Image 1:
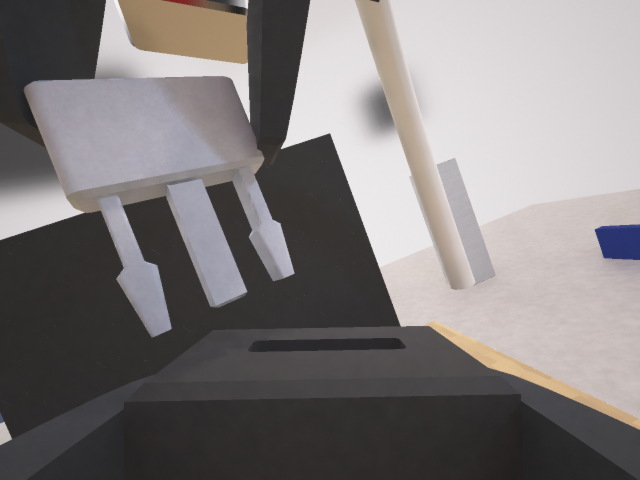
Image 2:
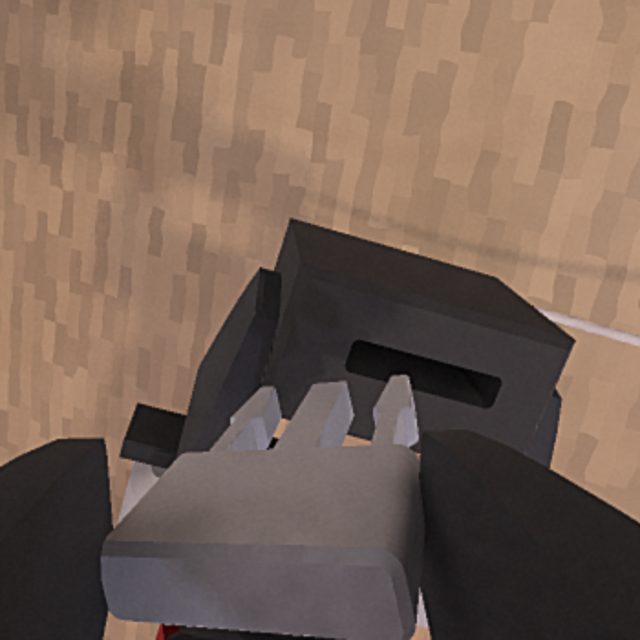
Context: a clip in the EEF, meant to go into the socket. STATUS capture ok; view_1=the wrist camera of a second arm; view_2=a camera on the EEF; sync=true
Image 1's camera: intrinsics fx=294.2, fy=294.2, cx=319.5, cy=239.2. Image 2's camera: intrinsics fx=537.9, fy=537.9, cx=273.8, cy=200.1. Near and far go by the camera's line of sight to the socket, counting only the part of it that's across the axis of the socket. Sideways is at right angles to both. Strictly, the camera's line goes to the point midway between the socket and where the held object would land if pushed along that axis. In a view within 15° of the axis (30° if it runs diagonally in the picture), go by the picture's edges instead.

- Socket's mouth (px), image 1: (326, 344)
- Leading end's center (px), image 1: (229, 301)
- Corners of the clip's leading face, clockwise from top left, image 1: (152, 335), (284, 276), (295, 273), (151, 337)
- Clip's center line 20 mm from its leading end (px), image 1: (189, 202)
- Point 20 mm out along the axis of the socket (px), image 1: (324, 244)
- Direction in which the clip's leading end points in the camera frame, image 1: [0.38, 0.93, -0.01]
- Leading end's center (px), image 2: (334, 398)
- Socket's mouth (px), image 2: (423, 374)
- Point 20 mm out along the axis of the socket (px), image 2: (462, 442)
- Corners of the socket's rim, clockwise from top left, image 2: (354, 337), (504, 378), (491, 410), (342, 370)
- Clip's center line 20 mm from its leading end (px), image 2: (301, 463)
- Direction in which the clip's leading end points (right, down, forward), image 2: [0.33, -0.10, 0.94]
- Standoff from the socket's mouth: 9.6 mm
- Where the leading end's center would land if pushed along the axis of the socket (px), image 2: (327, 369)
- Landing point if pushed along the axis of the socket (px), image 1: (229, 353)
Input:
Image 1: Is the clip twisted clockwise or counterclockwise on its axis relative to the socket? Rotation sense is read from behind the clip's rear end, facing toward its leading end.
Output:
Counterclockwise
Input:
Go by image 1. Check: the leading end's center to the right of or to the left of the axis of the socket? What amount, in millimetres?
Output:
Left, 18.4 mm
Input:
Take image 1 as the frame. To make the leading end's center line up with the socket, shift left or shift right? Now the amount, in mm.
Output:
Right, 18.4 mm
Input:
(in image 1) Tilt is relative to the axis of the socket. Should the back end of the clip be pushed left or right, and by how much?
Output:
Right, 21°
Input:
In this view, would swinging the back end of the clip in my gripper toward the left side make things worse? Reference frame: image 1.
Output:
Yes
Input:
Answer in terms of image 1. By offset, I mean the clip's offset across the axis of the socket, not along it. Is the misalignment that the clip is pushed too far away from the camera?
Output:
No
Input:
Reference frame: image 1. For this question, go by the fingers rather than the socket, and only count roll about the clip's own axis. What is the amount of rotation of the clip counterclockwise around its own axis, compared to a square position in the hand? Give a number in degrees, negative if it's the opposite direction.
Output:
+13
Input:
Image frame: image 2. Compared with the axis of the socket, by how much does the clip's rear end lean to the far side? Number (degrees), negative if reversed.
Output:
-13
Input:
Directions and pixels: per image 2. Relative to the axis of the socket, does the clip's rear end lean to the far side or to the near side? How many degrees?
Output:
Near side, 13 deg
